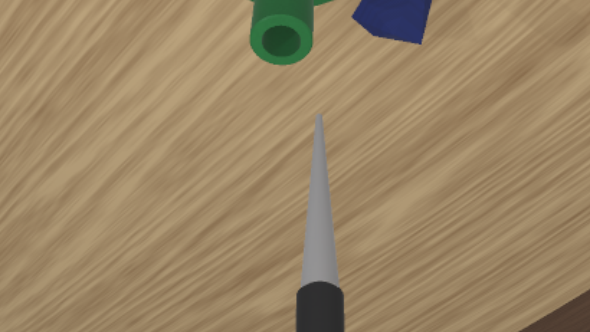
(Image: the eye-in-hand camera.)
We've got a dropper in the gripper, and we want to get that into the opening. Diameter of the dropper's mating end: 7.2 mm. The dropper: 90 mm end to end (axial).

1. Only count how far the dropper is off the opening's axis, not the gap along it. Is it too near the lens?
No

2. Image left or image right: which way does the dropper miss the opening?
Image right

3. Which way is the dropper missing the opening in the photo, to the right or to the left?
It's missing it to the right.
